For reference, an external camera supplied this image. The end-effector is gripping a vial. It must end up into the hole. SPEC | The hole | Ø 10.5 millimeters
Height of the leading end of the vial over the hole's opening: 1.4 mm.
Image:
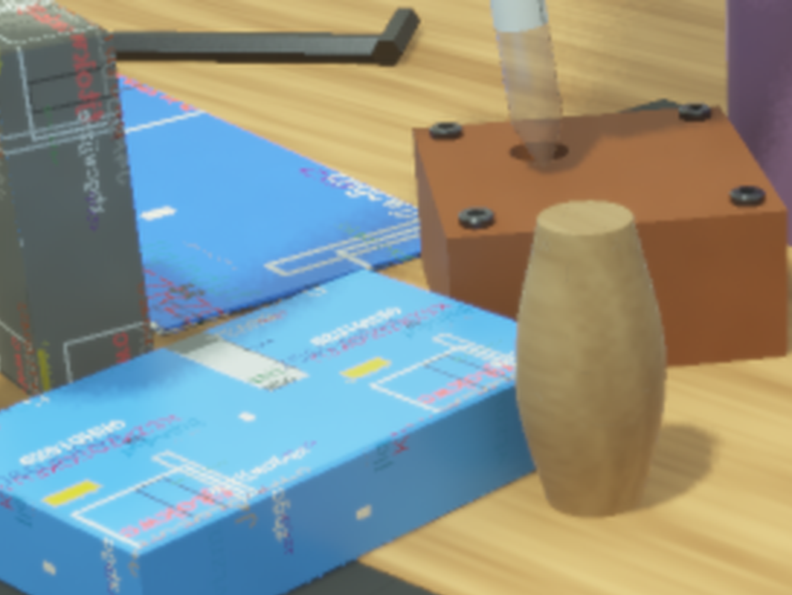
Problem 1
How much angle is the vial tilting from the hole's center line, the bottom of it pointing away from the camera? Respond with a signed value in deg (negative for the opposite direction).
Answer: -1

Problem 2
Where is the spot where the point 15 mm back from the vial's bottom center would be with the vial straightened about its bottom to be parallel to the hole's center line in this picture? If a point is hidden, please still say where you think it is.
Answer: (540, 77)

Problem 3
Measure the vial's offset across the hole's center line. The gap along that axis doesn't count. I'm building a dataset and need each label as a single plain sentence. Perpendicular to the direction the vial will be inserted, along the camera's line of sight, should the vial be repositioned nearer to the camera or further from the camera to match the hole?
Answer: It should be repositioned further from the camera.

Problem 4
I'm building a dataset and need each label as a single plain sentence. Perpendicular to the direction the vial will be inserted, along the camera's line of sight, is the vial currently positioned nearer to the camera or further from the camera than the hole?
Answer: It is positioned nearer to the camera.

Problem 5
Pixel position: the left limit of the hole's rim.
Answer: (508, 152)

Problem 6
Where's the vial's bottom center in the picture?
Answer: (544, 165)

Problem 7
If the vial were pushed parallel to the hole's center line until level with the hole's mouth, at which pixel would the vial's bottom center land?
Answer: (544, 173)

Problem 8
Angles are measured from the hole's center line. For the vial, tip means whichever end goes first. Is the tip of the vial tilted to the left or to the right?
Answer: The tip is tilted to the right.

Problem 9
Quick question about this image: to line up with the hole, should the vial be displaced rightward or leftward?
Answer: It should be displaced leftward.

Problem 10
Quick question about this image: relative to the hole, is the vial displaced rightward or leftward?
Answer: It's displaced rightward.

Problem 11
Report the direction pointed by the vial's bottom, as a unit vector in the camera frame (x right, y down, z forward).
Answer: [0.13, 0.86, 0.50]
